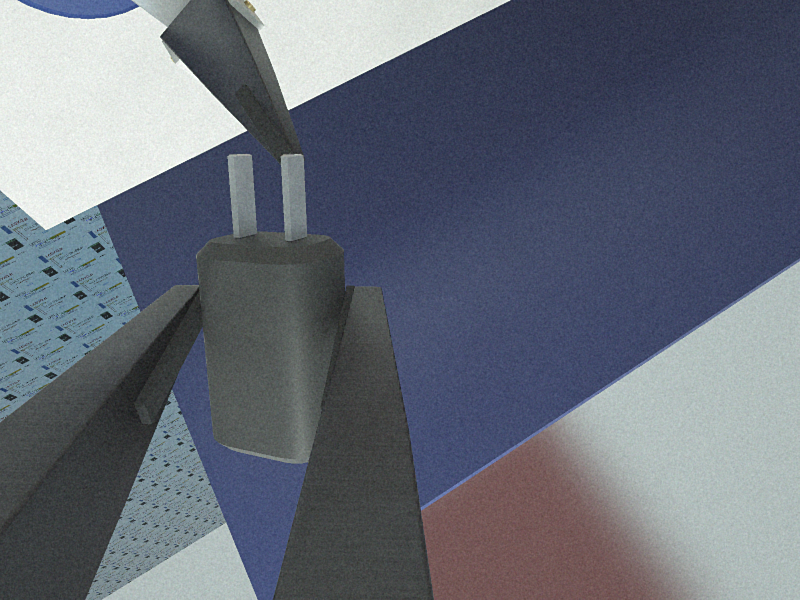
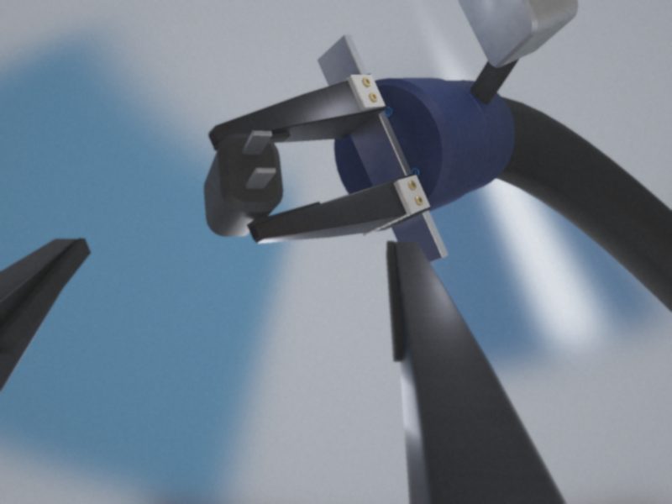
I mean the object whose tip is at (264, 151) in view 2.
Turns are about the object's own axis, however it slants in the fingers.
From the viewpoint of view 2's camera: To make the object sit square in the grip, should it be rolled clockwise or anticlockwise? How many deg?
18 degrees anticlockwise
